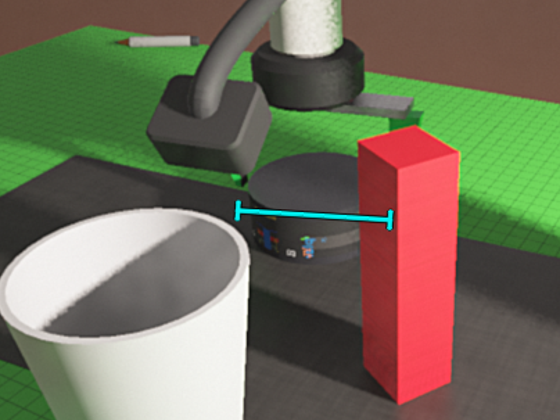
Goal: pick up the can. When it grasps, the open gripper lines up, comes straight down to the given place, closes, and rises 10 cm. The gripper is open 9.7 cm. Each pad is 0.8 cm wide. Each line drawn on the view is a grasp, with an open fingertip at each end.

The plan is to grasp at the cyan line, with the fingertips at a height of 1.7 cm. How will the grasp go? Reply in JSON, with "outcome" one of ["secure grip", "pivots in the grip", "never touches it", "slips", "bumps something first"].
{"outcome": "secure grip"}
